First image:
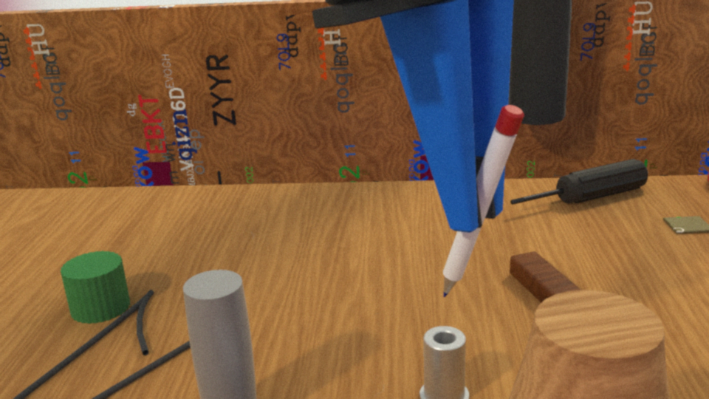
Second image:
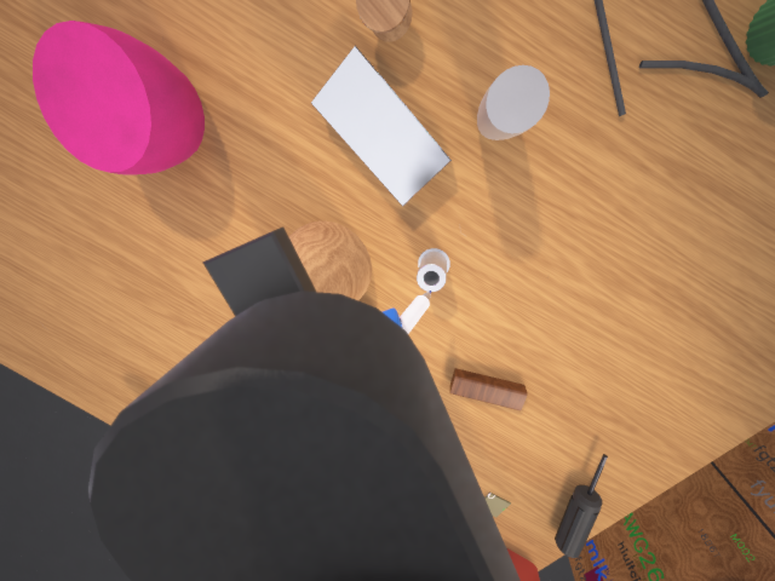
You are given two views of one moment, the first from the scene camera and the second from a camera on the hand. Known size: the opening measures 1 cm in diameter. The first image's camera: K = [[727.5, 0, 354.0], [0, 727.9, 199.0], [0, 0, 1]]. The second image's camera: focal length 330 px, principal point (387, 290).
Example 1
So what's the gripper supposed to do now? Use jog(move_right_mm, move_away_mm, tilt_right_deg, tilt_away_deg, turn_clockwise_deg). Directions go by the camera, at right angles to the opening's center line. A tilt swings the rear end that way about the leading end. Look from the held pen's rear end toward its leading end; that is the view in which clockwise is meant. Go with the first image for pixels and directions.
jog(0.2, -1.1, -15, 10, 0)
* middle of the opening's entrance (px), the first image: (444, 337)
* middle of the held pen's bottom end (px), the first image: (444, 296)
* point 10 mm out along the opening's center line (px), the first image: (444, 318)
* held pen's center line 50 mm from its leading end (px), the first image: (477, 207)
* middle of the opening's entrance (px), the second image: (431, 278)
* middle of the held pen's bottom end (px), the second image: (430, 291)
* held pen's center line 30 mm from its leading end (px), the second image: (410, 317)
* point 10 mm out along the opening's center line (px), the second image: (430, 283)
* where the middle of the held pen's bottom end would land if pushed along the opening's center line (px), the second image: (432, 279)
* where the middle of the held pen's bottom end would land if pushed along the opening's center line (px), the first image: (444, 335)

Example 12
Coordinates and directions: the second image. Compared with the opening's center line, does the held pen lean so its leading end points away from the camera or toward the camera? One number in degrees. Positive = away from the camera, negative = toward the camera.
-10

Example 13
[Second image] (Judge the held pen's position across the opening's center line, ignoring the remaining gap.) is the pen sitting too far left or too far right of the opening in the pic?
too far right
